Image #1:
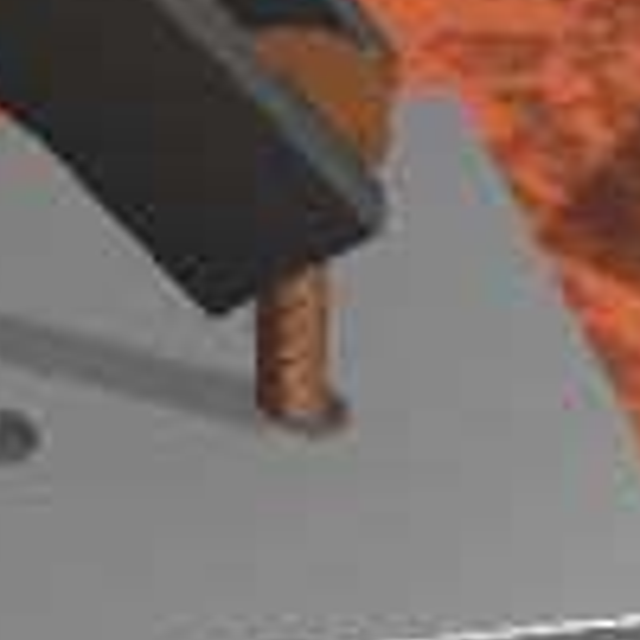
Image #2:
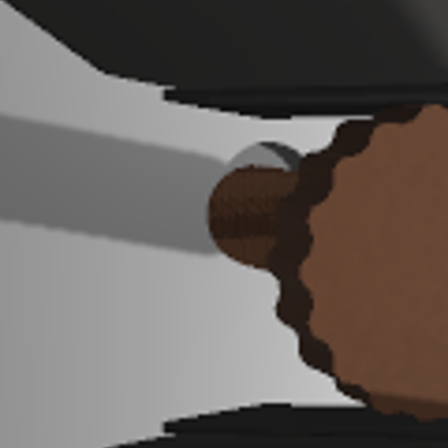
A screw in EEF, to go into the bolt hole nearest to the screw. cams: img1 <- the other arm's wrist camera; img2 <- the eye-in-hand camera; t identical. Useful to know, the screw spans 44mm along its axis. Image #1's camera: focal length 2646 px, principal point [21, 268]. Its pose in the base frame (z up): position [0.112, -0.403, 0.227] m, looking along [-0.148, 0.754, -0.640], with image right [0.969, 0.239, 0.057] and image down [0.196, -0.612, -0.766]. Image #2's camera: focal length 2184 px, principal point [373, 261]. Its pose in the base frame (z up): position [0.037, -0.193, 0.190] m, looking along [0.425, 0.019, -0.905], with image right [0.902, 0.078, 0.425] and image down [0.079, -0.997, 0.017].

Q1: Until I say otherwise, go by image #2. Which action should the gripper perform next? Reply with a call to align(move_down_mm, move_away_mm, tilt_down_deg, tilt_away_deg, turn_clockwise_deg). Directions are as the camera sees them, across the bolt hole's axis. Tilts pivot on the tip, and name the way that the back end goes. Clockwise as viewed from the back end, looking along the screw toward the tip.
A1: align(-1.3, 2.3, -4, 6, 0)
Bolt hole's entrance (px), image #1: [309, 409]
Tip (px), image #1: [290, 398]
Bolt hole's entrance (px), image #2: [269, 197]
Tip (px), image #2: [254, 214]
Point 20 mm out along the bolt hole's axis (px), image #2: [378, 195]
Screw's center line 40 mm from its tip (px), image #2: [435, 261]
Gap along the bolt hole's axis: 0.24 cm
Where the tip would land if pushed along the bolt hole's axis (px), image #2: [242, 214]
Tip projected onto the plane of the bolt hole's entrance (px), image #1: [287, 414]
